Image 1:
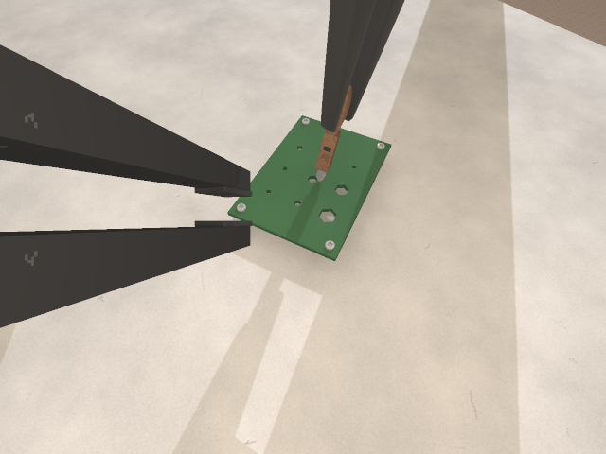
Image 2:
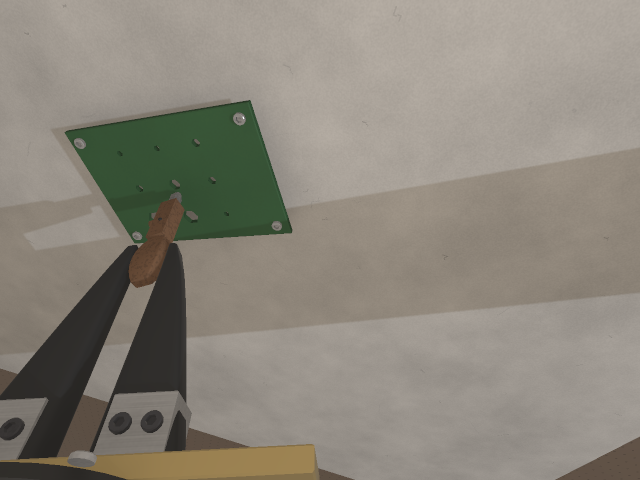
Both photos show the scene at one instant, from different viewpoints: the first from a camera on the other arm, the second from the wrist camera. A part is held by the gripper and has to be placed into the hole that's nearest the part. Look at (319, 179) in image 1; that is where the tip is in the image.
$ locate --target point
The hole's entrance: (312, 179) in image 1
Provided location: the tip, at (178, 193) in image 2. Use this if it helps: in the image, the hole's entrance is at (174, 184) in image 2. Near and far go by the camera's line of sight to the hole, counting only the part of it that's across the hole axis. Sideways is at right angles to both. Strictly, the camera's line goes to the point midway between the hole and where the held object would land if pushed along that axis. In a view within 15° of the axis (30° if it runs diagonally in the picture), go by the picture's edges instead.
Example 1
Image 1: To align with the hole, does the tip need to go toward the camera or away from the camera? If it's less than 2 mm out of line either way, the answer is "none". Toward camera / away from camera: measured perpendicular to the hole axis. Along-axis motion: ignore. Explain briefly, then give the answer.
Image 1: tip at (319, 179), hole at (312, 179)
Image 2: tip at (178, 193), hole at (174, 184)
Let g be the gap along the axis, d the offset away from image 1's camera, and s the offset to the right in image 1
s ≈ 4.0 mm
In image 1 it looks -0.3 mm out along the axis: 0.66 g + 0.75 d - 0.01 s = -0.3
In image 2 it looks 2.2 mm out along the axis: 0.69 g - 0.72 d + 0.12 s = 2.2
Solving: g = 1.1 mm, d = -1.3 mm
Answer: none
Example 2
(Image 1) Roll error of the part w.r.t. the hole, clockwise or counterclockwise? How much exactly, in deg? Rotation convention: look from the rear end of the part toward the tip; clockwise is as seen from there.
counterclockwise, 6 degrees
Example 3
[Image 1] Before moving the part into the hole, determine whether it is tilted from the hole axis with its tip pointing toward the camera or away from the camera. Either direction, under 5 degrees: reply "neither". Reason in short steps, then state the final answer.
Tip at (319, 179)
20 mm back along its center line: (327, 151)
If it were straight, that would be at (321, 154)
The difference has a component of 3.8 px away from the camera
At about 1.38 px/mm, that's 3.8 / 1.38 = 2.8 mm
Its rear end leans asin(2.8 / 20) = 8° that way, so its tip points toward the camera
Answer: toward
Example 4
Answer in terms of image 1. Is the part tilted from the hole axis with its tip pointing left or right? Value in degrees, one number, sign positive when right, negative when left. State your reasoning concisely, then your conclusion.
Tip at (319, 179)
20 mm back along its center line: (327, 151)
If it were straight, that would be at (321, 154)
The difference has a component of 6.4 px right
At about 1.93 px/mm, that's 6.4 / 1.93 = 3.3 mm
Its rear end leans asin(3.3 / 20) = 9° that way, so its tip points left
Answer: -9
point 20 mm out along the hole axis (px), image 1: (313, 153)
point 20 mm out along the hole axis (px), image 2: (152, 209)
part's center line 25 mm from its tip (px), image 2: (163, 228)
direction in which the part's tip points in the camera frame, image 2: [-0.03, -0.68, 0.74]
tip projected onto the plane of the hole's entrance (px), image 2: (179, 192)
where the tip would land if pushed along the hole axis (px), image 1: (319, 181)
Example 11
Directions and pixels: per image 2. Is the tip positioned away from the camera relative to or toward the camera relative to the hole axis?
away
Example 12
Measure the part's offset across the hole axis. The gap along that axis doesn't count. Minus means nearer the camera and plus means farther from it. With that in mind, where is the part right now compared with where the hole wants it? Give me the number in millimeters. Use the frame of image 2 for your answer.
+2.0 mm
